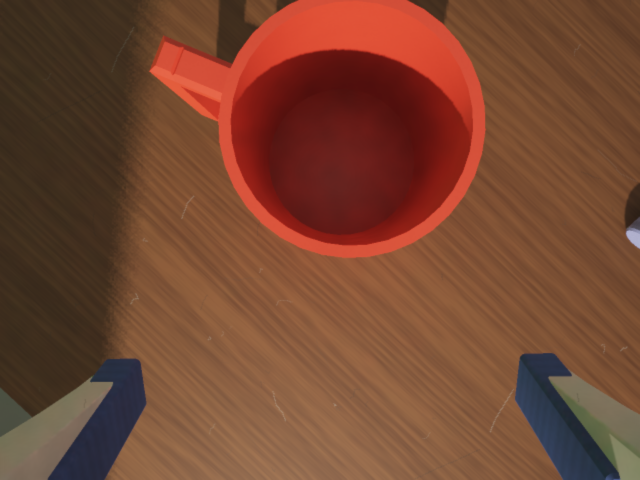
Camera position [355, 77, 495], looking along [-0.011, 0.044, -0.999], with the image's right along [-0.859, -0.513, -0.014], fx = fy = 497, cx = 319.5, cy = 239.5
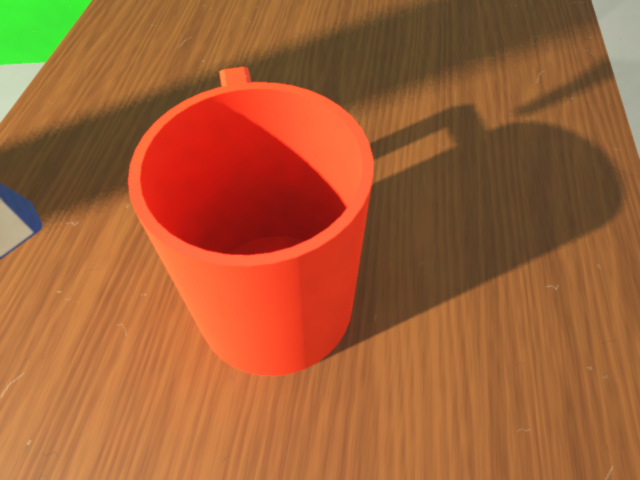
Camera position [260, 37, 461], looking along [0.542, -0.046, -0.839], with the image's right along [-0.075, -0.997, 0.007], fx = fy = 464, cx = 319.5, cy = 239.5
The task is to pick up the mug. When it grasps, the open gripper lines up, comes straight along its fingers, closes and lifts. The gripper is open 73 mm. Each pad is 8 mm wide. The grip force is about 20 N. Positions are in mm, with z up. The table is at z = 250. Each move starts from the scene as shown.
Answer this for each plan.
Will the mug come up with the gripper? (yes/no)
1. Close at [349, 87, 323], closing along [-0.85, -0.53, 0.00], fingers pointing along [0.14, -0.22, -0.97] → no
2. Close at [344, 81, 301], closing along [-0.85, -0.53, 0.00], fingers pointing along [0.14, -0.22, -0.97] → no
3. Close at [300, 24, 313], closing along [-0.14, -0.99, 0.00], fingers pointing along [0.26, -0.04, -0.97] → no
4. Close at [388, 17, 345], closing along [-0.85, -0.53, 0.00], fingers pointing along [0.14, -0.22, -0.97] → no
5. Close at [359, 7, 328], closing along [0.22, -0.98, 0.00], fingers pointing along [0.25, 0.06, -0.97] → yes
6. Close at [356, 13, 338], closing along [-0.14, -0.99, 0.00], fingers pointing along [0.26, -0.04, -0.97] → yes
